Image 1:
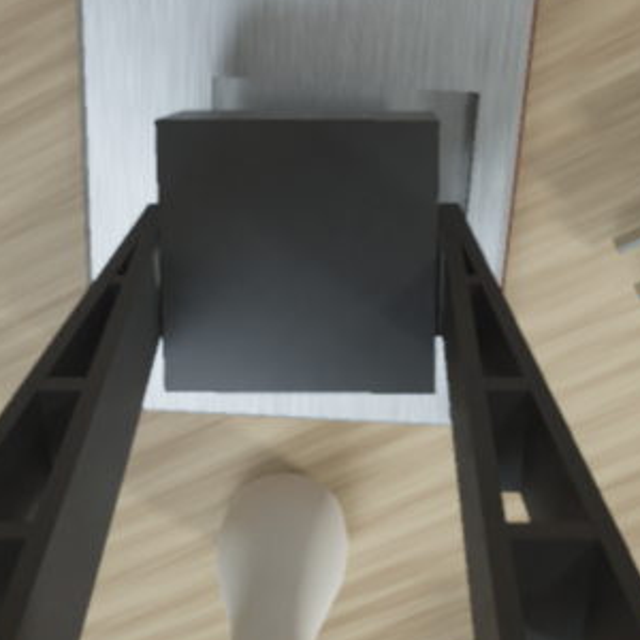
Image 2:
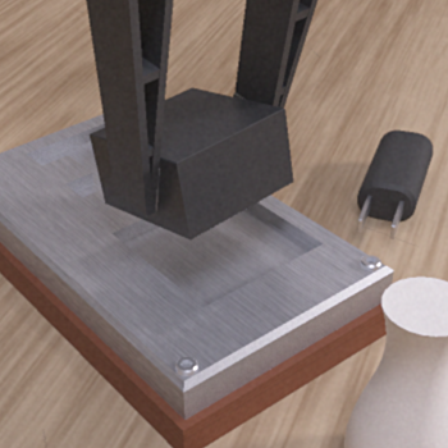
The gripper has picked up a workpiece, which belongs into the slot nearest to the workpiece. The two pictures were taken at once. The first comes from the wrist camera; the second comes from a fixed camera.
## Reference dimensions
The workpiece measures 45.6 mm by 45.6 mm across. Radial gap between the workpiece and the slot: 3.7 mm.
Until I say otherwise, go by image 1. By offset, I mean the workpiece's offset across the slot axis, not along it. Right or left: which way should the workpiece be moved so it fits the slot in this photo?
right

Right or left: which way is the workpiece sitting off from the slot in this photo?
left

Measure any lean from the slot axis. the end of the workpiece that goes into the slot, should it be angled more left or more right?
left

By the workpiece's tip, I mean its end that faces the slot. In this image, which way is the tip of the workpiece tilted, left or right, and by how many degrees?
Right, 2 degrees

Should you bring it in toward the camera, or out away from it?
Out away from it

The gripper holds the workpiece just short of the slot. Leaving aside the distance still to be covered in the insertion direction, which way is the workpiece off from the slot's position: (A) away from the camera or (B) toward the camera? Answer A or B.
B

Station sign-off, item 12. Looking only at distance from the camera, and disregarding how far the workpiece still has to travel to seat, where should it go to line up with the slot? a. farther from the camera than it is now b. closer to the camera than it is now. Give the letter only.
a

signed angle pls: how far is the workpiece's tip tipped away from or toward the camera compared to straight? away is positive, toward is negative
+10°

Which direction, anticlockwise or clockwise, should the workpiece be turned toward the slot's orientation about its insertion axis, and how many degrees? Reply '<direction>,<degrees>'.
clockwise,3

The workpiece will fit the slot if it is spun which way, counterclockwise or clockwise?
clockwise
